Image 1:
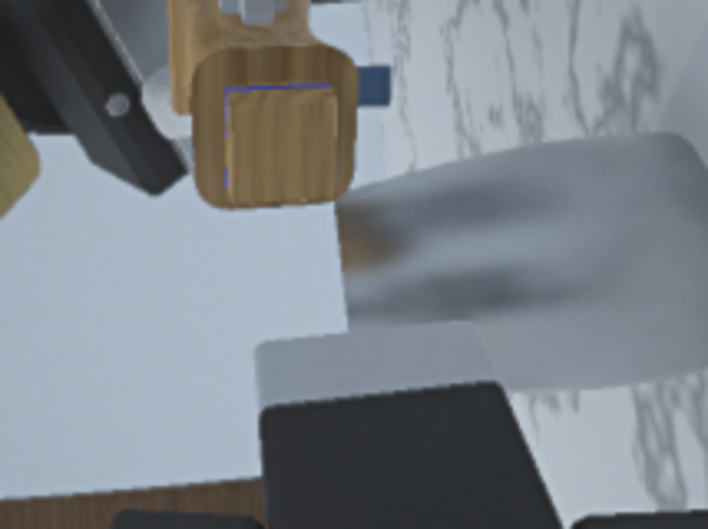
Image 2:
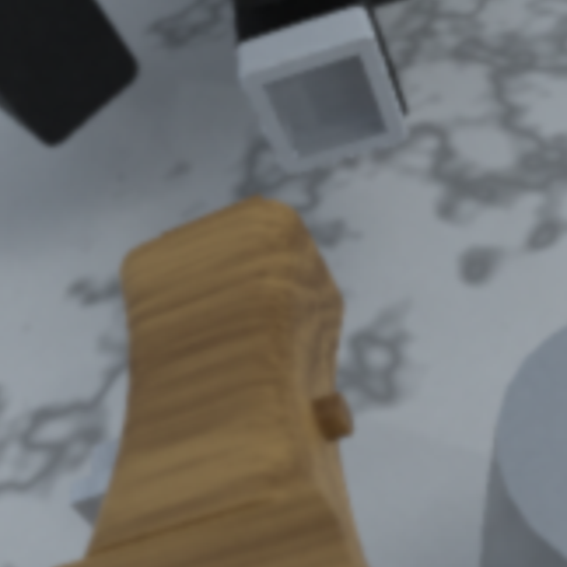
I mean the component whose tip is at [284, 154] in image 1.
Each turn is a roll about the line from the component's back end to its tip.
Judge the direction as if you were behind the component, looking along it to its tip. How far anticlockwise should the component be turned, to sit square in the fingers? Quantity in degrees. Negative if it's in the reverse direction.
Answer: -26
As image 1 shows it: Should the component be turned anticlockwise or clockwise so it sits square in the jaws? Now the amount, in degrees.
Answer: anticlockwise, 26 degrees
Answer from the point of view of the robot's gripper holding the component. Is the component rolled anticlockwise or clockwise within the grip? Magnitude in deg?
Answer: anticlockwise, 26 degrees
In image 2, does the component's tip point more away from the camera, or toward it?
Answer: away
